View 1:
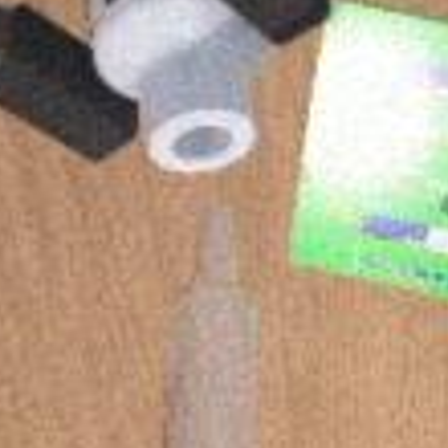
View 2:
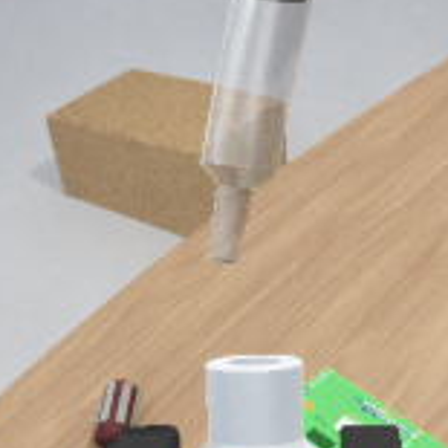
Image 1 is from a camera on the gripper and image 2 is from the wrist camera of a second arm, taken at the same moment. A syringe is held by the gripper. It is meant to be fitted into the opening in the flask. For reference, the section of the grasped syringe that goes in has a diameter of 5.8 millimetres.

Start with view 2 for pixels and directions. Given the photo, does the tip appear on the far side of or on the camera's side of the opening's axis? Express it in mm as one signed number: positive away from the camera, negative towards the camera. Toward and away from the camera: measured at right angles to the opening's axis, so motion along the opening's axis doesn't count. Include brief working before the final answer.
View 2: tip at [223, 260], opening at [254, 361]
View 1: tip at [214, 211], opening at [202, 143]
Let g be the gap along the axis, d the offset away from view 2's camera, and s the offset to the right in view 2
s ≈ -4.7 mm
In view 2 it looks 15.9 mm out along the axis: 0.99 g + 0.14 d = 15.9
In view 1 it looks -0.1 mm across the axis (right is positive): 0.67 d - 0.74 s = -0.1
Solving: g = 16.8 mm, d = -5.3 mm
=> -5.3
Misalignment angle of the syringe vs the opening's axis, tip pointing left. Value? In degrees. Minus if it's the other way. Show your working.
Tip at [223, 260]
30 mm back along its center line: [257, 72]
If it were straight, that would be at [222, 73]
The difference has a component of 34.6 px right
At about 6.56 px/mm, that's 34.6 / 6.56 = 5.3 mm
Its rear end leans asin(5.3 / 30) = 10° that way, so its tip points left
=> 10
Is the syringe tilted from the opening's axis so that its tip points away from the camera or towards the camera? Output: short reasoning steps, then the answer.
If it were straight, the syringe would be seen about 90° from end-on
It's seen about 84° from end-on
Its rear end leans 90 - 84 = 6° towards the camera, so its tip points away from the camera
=> away
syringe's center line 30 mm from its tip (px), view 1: [209, 416]
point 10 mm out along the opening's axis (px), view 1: [212, 196]
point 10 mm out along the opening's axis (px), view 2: [253, 301]
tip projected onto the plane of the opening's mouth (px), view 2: [225, 367]
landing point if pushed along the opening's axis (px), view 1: [196, 117]
